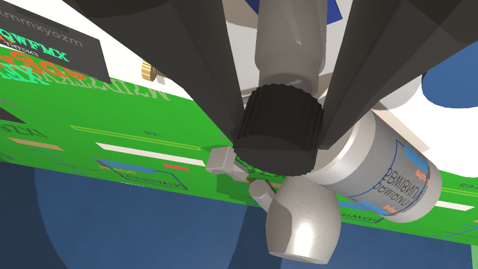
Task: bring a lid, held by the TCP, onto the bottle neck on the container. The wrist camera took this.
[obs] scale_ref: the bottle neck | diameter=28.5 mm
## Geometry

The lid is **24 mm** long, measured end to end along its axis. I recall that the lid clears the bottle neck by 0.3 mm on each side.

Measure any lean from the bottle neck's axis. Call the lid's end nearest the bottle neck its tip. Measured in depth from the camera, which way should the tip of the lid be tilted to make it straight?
Toward the camera

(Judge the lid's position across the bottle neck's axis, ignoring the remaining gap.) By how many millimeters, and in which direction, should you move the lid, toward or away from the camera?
7 mm away from the camera

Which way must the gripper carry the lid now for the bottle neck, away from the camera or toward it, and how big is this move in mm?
Away from the camera, 7 mm.

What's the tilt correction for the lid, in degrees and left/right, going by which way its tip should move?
10° left

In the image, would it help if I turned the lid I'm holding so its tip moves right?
No
